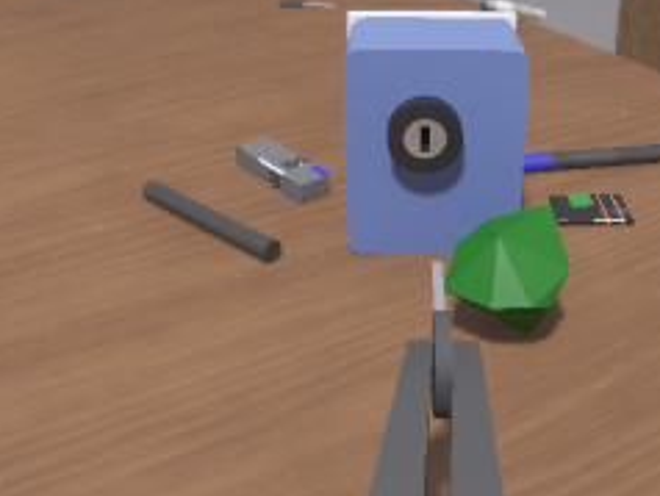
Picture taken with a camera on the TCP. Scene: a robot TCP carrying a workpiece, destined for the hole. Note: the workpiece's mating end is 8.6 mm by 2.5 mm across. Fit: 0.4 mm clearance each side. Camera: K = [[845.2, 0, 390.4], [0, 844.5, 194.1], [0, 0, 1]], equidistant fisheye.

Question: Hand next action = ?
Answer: It's lined up and straight, so push it straight in.
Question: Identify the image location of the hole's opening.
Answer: [425, 139]
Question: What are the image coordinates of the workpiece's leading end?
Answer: [435, 270]
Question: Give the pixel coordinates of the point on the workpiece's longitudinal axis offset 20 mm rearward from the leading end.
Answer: [438, 315]
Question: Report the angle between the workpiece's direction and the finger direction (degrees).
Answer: 4°
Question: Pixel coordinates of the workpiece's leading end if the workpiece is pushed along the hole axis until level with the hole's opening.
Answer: [426, 138]
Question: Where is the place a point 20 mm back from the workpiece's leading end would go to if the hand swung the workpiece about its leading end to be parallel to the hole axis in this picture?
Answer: [439, 315]
